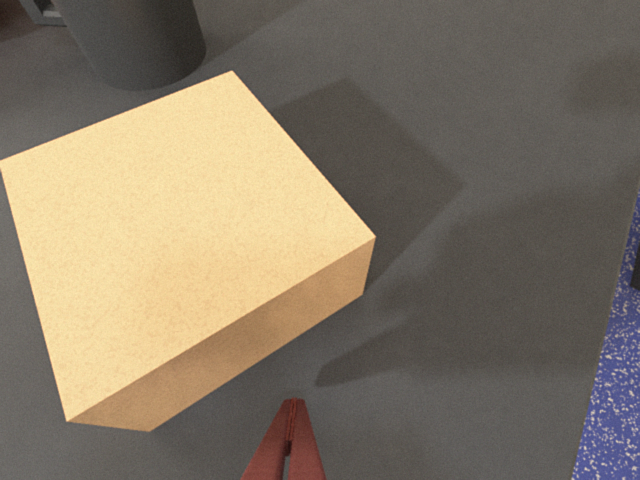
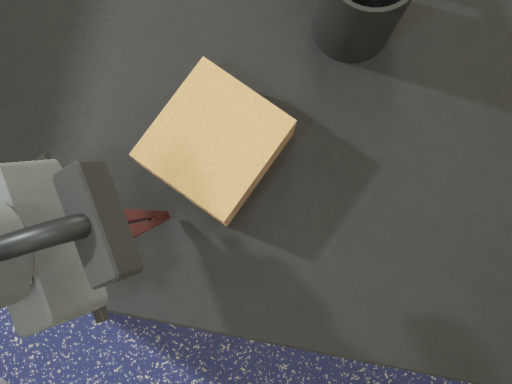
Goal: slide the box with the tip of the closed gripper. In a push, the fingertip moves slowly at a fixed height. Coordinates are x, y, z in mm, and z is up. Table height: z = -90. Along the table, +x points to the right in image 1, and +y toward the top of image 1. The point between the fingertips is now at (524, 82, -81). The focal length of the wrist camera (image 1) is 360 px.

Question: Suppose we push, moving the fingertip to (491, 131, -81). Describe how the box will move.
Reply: It slides along with almost no turn.

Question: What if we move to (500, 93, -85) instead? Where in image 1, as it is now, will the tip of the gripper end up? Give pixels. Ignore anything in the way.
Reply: (229, 372)

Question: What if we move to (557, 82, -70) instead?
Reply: (398, 400)
